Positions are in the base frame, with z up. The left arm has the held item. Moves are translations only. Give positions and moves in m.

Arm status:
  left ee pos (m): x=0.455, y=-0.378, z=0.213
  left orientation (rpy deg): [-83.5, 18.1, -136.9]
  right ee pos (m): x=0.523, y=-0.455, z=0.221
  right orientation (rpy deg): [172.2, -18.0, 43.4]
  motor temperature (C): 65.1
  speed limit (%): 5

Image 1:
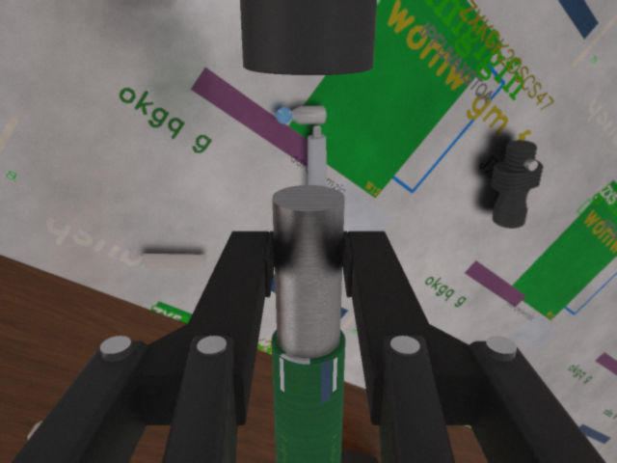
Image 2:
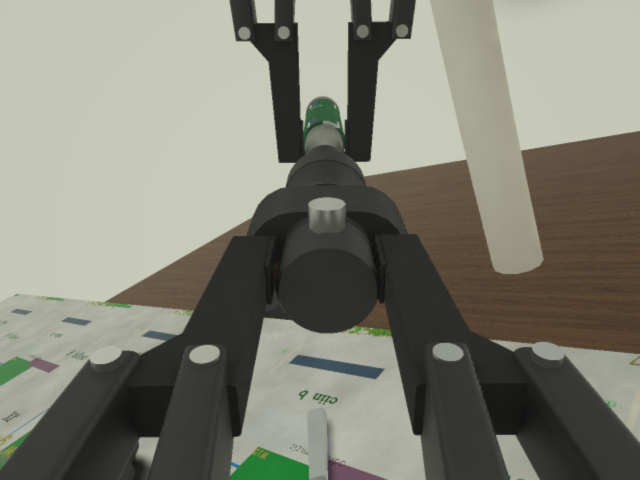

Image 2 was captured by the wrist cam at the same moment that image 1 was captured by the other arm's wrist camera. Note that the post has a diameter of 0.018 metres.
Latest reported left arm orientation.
[-83.5, 18.1, -136.9]
